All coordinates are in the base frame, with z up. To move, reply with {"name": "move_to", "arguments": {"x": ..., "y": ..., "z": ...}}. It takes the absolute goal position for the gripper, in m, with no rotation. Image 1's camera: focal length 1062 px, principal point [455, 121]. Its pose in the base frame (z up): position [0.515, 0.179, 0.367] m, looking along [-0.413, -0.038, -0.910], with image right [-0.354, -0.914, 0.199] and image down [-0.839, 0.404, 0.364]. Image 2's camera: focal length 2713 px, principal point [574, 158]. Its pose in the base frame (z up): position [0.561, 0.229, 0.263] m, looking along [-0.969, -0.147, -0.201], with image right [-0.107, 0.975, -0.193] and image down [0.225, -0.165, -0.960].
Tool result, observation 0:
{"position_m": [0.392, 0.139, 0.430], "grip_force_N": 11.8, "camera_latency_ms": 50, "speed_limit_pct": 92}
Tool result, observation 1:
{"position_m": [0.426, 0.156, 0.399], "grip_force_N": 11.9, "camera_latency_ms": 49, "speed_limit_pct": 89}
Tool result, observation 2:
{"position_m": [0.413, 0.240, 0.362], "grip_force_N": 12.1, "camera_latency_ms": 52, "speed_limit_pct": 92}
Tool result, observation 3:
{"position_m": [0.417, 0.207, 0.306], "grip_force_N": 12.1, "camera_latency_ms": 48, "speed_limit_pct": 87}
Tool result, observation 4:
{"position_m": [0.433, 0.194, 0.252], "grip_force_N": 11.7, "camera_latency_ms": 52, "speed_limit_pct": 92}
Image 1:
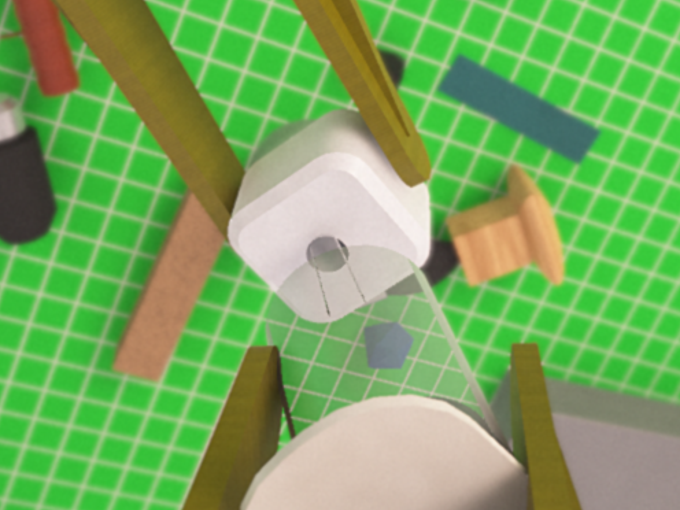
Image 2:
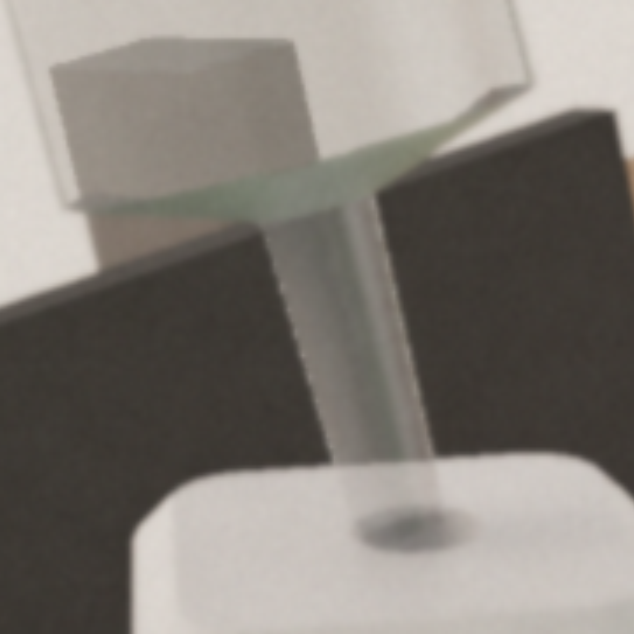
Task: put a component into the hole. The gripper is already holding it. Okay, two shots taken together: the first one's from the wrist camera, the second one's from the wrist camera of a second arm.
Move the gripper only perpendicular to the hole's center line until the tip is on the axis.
{"name": "move_to", "arguments": {"x": 0.431, "y": 0.194, "z": 0.252}}
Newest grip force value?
11.7 N
